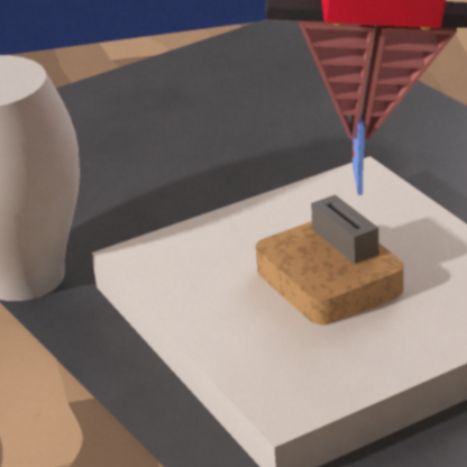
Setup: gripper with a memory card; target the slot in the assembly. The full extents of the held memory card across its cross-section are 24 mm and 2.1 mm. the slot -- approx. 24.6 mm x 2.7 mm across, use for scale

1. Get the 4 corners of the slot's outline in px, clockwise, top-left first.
(326, 204), (331, 202), (362, 226), (357, 228)

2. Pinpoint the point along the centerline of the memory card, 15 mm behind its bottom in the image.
(358, 150)

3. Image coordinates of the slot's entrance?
(344, 215)

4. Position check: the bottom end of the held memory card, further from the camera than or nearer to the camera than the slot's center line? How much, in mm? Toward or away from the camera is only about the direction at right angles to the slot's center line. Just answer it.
7 mm further

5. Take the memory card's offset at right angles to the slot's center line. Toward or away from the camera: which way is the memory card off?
Away from the camera

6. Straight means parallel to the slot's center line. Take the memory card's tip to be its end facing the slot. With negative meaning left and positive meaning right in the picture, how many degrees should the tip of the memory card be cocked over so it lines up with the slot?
2°

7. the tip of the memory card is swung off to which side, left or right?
left

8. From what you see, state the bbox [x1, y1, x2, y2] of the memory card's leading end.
[352, 168, 362, 195]

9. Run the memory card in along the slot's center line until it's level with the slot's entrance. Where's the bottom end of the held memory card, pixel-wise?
(358, 206)

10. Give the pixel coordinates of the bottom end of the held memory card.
(357, 181)

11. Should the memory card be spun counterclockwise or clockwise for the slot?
Counterclockwise

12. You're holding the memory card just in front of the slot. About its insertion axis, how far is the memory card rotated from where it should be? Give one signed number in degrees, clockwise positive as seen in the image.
+28°

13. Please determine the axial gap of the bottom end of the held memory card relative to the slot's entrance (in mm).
12
